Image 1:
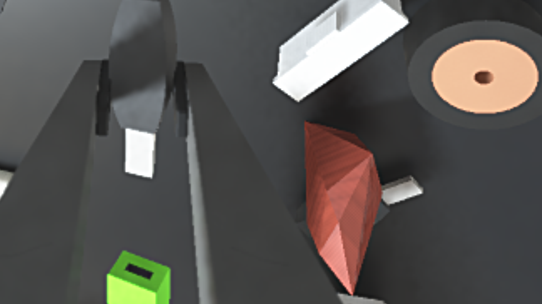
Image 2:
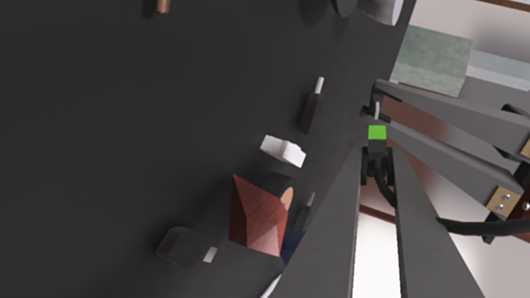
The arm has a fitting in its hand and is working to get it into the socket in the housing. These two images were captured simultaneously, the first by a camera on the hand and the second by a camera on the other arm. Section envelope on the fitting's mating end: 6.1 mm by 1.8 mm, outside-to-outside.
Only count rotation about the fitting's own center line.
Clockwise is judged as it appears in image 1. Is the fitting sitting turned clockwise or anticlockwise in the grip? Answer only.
clockwise
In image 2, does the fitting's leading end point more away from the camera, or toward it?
toward
